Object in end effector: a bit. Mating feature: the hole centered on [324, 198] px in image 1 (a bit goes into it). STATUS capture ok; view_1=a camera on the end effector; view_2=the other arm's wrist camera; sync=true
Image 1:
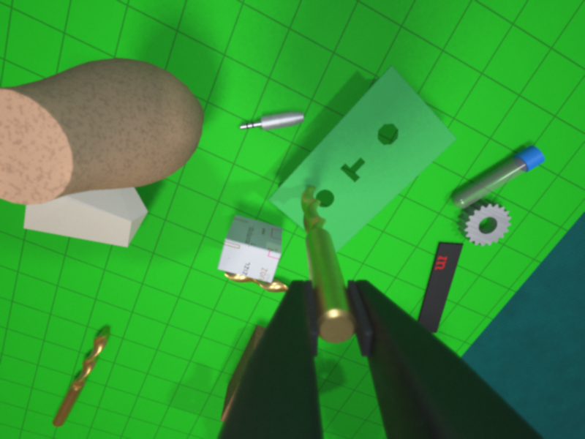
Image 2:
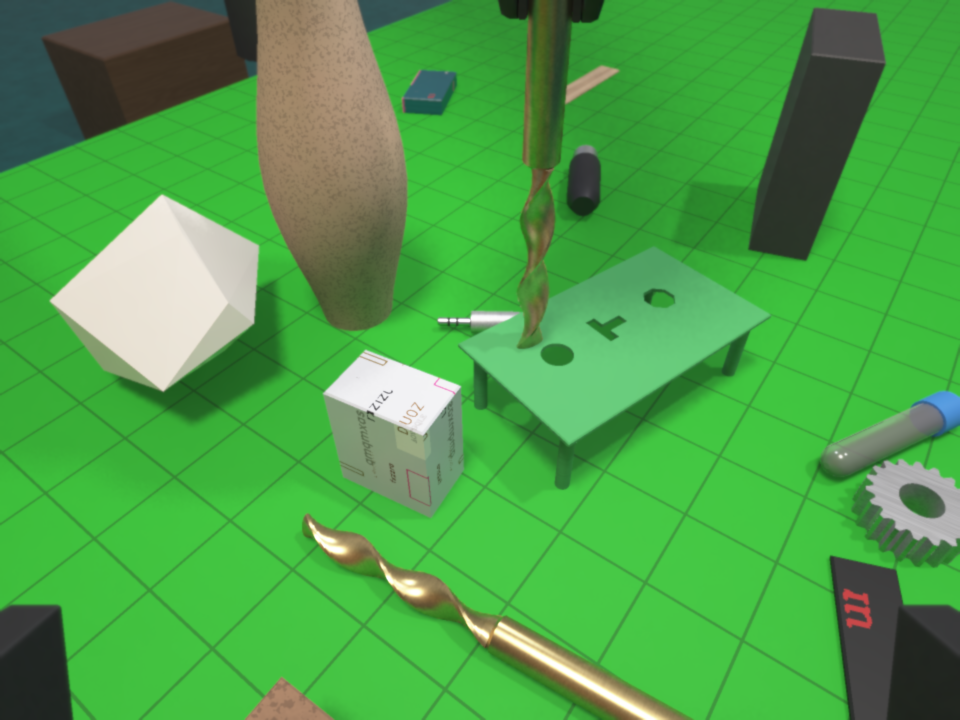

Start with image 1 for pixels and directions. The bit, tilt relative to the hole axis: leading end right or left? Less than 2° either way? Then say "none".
none
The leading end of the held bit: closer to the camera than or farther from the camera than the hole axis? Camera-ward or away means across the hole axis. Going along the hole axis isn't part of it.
Closer
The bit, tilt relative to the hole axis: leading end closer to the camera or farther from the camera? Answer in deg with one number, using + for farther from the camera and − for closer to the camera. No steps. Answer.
0
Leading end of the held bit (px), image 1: [308, 192]
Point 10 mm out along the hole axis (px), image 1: [326, 204]
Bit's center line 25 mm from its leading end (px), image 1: [311, 206]
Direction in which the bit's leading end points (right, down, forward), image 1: [-0.01, -0.37, 0.93]
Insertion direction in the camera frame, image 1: [-0.01, -0.37, 0.93]
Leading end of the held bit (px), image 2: [529, 342]
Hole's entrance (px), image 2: [557, 354]
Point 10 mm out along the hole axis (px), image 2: [559, 331]
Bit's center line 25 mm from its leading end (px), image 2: [533, 282]
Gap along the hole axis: 0.2 mm
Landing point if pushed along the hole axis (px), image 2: [529, 342]
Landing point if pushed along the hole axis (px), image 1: [308, 192]
